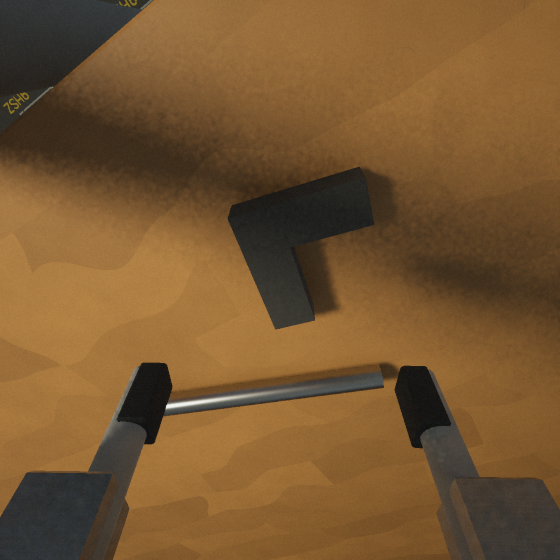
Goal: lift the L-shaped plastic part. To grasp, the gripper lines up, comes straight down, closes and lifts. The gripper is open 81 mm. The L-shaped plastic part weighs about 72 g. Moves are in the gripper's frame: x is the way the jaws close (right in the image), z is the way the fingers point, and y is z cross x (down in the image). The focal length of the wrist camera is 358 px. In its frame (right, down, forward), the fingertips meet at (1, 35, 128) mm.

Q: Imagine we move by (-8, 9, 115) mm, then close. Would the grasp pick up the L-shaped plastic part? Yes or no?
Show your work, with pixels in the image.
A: Open fingertips: (208, 244) and (335, 246)
Their height above the table: 8 mm
Way in: clear.
The fingers overlap it by 12 mm from their tips.
Width at the pads: 33 mm
Once gripped, the pads press on it about 15° from head-on.
Weight: about 72 g
Center of mass: (292, 246), 15 mm horizontally from the middle of where it's gripped
The pads can hold that.
Answer: Yes

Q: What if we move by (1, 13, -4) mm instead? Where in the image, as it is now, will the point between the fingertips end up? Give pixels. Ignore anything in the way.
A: (284, 409)

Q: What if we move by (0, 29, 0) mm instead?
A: (283, 425)

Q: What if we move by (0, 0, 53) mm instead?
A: (283, 290)

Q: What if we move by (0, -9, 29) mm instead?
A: (283, 306)
